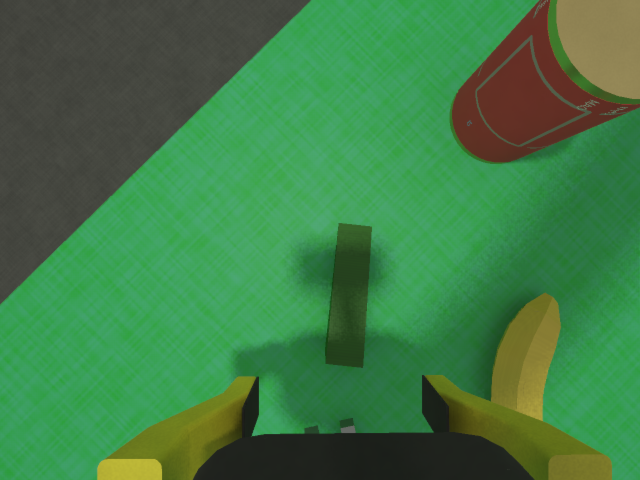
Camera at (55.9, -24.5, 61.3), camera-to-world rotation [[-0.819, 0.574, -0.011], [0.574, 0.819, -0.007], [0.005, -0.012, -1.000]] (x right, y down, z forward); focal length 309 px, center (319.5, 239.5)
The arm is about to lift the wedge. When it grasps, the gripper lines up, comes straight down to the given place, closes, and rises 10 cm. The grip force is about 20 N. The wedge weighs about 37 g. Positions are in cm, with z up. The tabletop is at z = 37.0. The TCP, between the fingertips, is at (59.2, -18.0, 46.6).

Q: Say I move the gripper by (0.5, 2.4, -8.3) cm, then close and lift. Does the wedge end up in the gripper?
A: No

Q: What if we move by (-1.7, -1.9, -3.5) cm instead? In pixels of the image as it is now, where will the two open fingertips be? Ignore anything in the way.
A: (276, 323) and (407, 322)

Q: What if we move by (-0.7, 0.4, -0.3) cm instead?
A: (276, 390) and (435, 388)

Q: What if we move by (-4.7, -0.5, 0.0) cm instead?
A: (334, 328) and (496, 326)

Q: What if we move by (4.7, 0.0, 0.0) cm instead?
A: (177, 453) and (341, 451)

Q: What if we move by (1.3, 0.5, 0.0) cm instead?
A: (243, 419) and (406, 418)

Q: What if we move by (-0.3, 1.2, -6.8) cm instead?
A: (291, 358) and (402, 357)

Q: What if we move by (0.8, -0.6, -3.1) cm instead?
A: (252, 368) and (387, 367)
